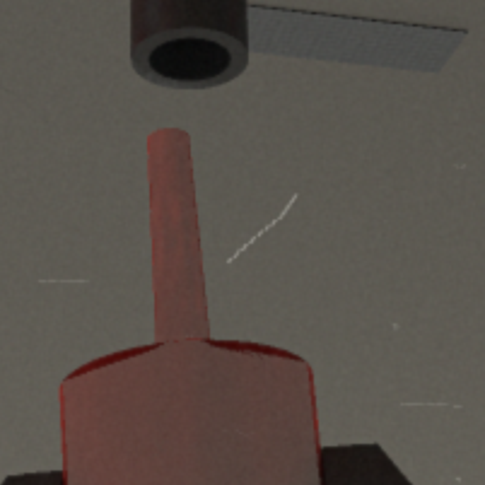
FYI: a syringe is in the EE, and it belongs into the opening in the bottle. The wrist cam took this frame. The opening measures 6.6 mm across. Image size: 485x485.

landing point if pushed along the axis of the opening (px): [167, 71]
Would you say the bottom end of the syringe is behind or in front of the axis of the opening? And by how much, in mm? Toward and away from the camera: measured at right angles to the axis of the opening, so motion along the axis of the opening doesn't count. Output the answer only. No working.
behind, 2 mm
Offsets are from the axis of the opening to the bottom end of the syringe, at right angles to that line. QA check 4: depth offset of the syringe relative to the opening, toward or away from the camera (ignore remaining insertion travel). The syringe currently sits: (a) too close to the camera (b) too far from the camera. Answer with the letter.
b
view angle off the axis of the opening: 59°
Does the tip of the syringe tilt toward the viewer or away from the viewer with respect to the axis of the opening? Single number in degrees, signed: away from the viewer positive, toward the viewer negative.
0
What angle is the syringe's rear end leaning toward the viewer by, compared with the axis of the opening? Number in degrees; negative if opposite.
0
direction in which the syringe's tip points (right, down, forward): [-0.07, -0.94, 0.32]
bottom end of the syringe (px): [168, 138]
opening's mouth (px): [189, 59]
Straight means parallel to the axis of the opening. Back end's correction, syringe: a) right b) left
b
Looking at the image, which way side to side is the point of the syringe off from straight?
Left
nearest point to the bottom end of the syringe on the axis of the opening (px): [191, 127]
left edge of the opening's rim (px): [148, 60]
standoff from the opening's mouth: 6 mm
